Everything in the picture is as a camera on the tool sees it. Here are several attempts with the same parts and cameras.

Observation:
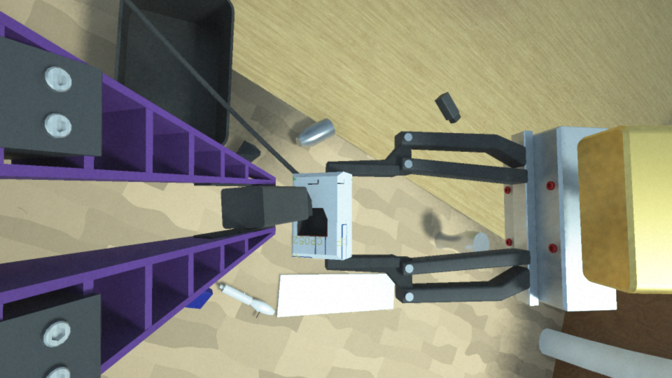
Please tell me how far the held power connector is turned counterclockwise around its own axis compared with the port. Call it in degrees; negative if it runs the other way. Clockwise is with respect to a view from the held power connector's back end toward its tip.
3
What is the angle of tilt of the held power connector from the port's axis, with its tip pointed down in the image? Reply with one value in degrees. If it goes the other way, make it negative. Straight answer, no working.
-4
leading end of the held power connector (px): (298, 203)
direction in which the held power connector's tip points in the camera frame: [0.37, 0.00, 0.93]

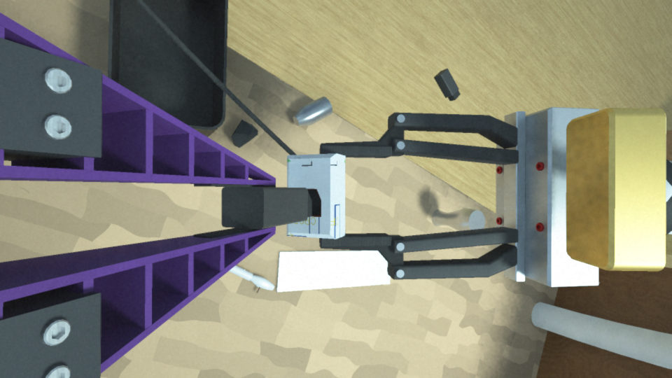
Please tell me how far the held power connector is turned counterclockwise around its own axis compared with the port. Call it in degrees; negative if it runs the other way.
0
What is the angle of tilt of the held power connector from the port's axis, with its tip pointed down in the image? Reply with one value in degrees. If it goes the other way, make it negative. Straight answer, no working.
0
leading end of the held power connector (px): (298, 203)
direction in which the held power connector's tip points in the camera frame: [0.37, 0.00, 0.93]
